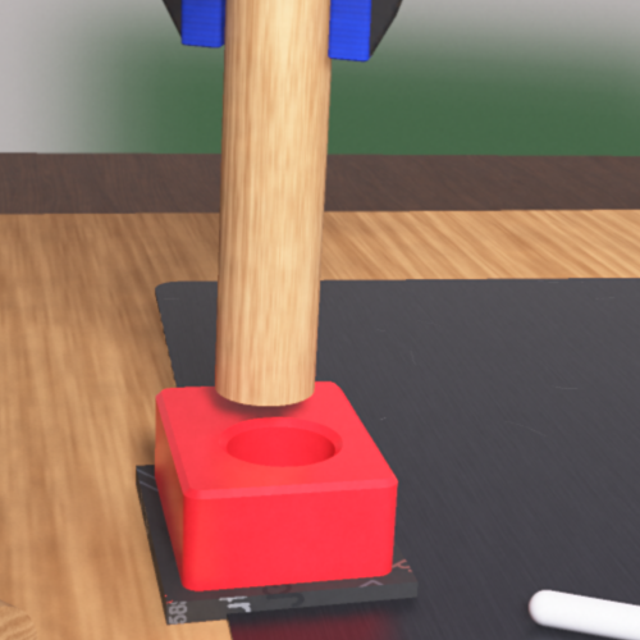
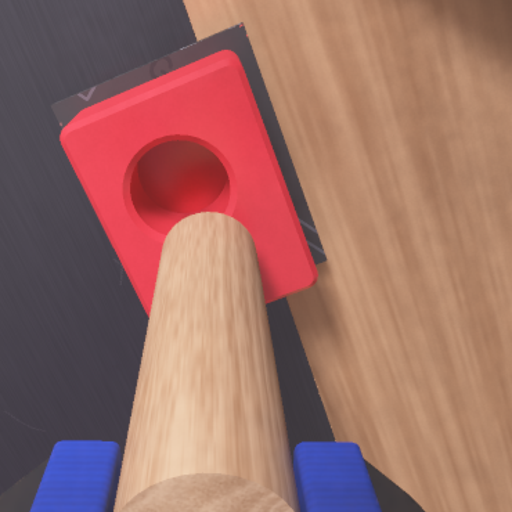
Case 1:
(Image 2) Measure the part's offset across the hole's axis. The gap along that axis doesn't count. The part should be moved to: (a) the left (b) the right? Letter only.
a
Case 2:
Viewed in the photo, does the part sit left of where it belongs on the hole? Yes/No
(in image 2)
No
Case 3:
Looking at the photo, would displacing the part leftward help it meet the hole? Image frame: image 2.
Yes
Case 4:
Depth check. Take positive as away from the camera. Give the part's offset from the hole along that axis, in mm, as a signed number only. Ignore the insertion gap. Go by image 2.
+16.6
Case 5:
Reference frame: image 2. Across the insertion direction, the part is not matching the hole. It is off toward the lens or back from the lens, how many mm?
Back from the lens, 16.6 mm.
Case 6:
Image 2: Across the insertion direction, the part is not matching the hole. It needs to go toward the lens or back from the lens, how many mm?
Toward the lens, 16.6 mm.
